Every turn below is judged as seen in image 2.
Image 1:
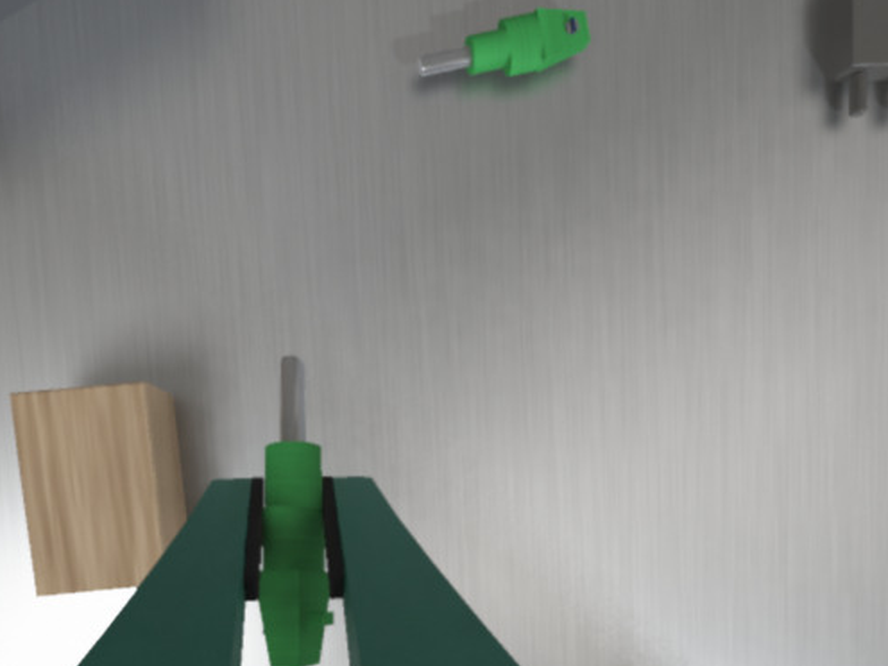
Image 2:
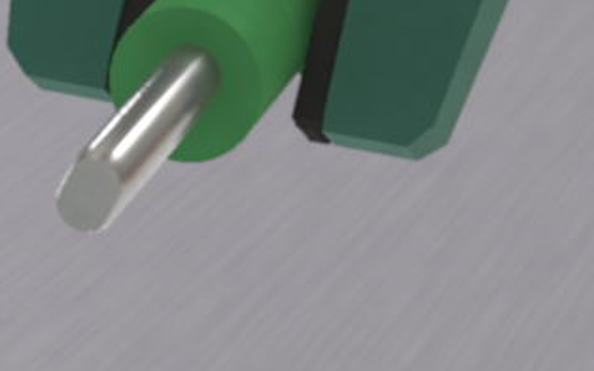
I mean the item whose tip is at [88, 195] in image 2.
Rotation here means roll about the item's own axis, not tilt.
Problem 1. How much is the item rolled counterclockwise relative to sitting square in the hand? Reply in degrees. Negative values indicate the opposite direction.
-25
